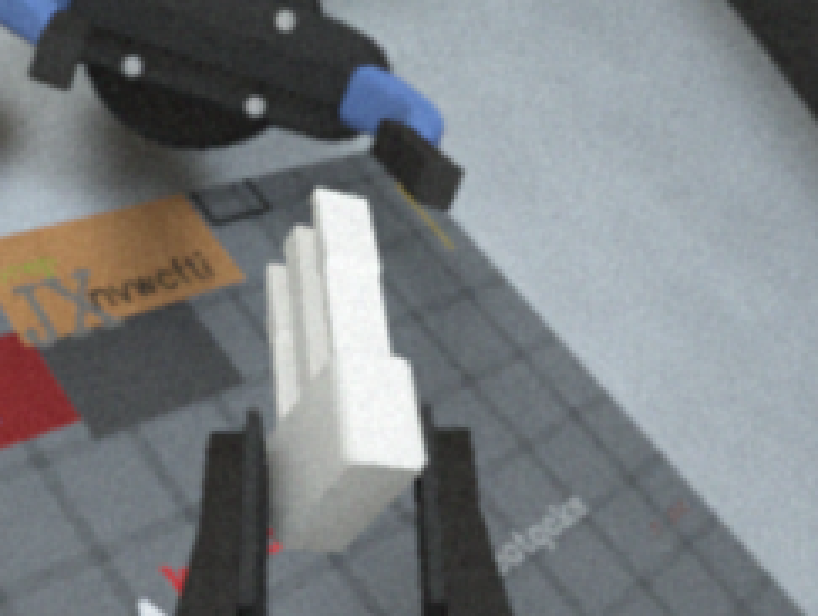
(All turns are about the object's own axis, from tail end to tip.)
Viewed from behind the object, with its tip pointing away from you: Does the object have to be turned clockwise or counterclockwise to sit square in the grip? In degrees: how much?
counterclockwise, 26°
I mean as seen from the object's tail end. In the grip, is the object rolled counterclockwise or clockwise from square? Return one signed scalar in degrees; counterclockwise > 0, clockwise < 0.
-26
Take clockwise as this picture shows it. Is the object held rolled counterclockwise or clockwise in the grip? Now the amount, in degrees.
clockwise, 26°
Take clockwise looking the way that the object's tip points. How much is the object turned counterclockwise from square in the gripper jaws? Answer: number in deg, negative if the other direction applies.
-26
